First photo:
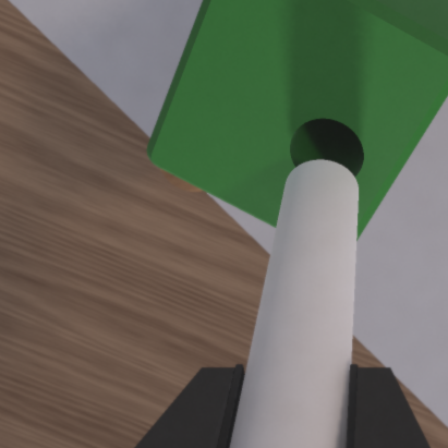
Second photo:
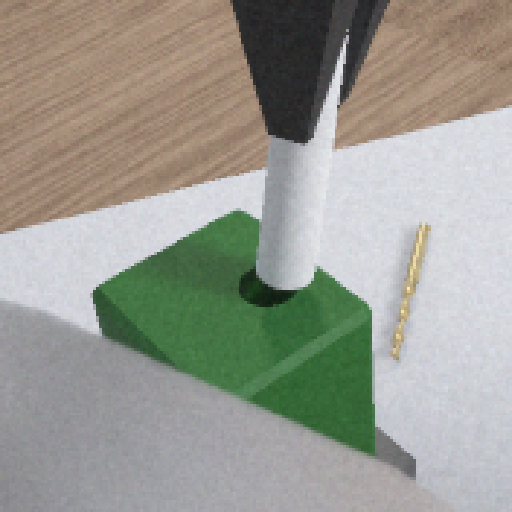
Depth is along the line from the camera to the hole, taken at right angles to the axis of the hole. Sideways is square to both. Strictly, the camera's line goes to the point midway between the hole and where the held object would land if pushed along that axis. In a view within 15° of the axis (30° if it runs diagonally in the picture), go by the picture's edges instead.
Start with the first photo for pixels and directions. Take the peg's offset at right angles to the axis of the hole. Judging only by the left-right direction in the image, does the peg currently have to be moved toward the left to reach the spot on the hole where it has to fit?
Yes
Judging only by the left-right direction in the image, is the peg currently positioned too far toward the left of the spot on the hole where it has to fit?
No
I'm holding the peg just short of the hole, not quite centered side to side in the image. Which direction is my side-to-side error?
Rightward.
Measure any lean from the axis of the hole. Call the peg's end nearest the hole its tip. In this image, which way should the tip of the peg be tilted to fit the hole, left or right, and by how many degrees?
Right, 10 degrees
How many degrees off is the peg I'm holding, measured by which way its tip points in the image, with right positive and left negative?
-10°
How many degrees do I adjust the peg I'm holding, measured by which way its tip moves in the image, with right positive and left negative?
10°
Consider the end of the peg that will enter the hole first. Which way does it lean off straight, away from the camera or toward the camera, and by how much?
Toward the camera, 3°
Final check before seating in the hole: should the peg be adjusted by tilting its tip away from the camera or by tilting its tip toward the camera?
It should be adjusted by tilting its tip 3° away from the camera.
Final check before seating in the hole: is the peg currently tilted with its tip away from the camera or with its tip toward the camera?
It is tilted with its tip 3° toward the camera.
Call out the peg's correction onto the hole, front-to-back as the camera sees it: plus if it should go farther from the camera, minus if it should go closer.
-4.0 mm
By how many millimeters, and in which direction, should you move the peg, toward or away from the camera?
4.0 mm toward the camera
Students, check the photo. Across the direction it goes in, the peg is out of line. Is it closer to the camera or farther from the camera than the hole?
Farther
